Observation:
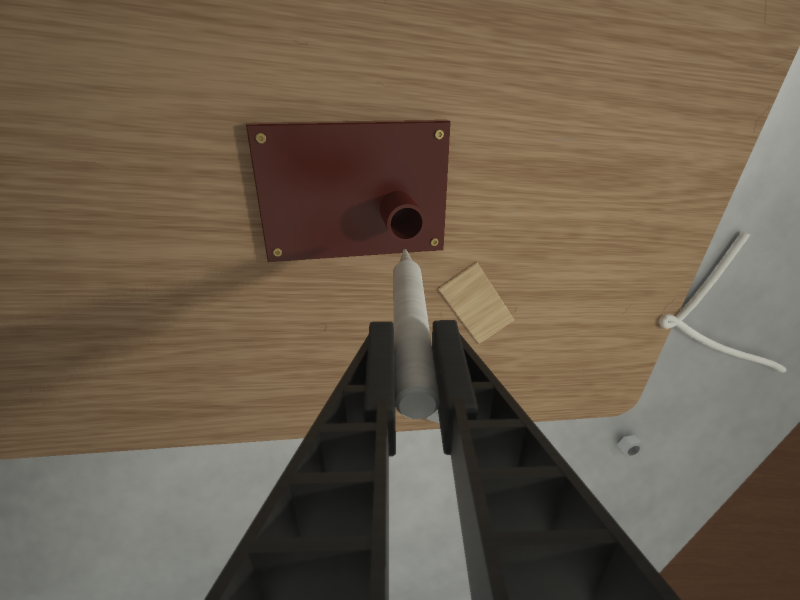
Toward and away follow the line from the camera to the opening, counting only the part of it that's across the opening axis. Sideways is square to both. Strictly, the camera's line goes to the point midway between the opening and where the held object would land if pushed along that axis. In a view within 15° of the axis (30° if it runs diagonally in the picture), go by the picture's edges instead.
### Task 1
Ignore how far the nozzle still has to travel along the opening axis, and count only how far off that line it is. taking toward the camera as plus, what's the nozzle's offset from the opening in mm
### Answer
-4.1 mm

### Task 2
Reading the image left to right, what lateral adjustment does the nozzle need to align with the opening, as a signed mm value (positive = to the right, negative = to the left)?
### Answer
+6.4 mm

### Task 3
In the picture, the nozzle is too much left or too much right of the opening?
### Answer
Too much left

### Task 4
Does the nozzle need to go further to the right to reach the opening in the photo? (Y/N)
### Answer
Y

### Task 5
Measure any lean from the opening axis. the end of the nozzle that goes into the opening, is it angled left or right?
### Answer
right

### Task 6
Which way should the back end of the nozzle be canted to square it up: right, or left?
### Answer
It should be canted right.

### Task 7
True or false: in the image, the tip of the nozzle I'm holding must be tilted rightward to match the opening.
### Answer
False
